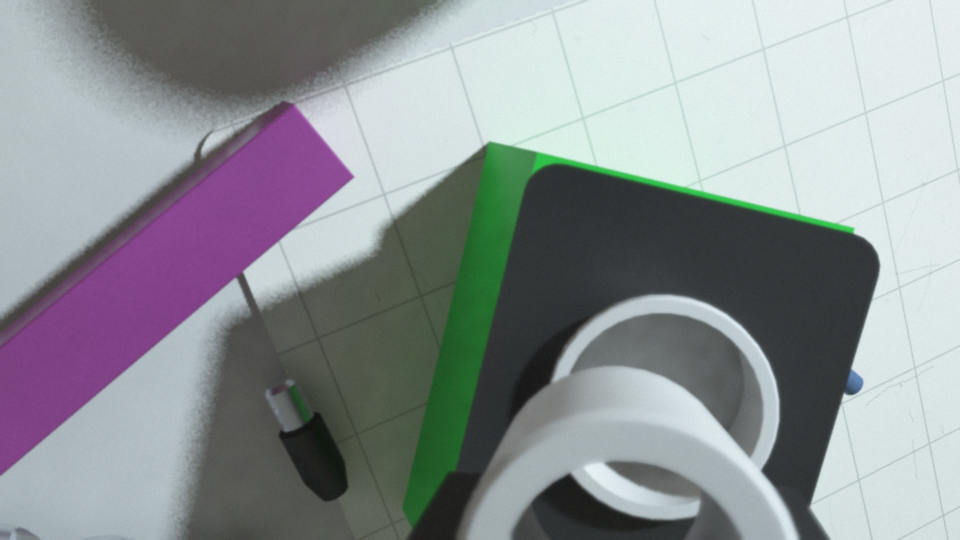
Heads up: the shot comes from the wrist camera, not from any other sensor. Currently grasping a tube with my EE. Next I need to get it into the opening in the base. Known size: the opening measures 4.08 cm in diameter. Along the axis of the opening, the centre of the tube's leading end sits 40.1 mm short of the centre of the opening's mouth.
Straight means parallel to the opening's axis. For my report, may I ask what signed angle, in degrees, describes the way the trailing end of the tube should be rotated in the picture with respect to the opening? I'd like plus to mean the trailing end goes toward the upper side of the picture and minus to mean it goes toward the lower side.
-6°
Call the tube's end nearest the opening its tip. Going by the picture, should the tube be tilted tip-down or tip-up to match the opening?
tip-up
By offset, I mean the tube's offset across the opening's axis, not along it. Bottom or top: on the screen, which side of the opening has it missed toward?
bottom
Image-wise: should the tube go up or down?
Up
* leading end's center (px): [614, 486]
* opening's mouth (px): [661, 410]
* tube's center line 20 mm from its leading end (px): [617, 517]
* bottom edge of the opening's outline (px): [659, 506]
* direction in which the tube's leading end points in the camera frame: [0.12, 0.00, 0.99]
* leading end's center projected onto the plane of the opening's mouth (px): [611, 422]
